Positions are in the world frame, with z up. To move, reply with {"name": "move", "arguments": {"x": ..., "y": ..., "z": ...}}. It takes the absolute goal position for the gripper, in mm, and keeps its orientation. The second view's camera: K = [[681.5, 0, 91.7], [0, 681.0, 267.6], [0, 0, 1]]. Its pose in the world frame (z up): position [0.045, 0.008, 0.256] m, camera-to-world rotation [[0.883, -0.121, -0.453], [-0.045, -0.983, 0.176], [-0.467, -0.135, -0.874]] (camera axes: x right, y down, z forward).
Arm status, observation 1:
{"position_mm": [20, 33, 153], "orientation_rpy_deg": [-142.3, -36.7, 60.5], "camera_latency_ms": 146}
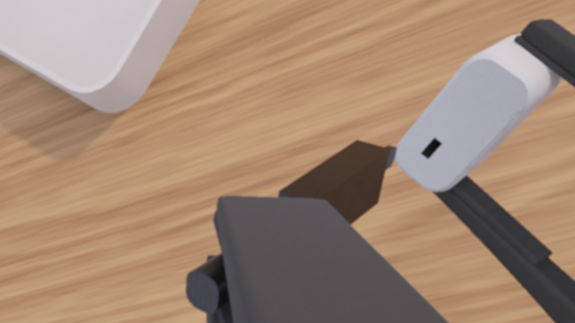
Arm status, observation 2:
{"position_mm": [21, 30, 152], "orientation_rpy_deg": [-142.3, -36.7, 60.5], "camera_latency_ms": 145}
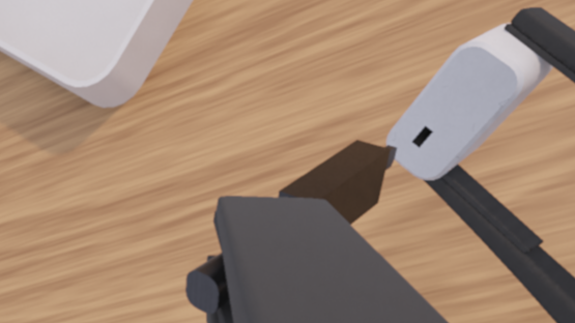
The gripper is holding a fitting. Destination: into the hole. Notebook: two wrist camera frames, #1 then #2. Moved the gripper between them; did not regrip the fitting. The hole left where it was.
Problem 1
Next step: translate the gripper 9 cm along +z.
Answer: {"name": "move", "arguments": {"x": 21, "y": 30, "z": 242}}
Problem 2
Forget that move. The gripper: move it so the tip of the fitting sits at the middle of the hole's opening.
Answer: {"name": "move", "arguments": {"x": 26, "y": 37, "z": 136}}
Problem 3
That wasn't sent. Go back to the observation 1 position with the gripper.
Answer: {"name": "move", "arguments": {"x": 20, "y": 33, "z": 153}}
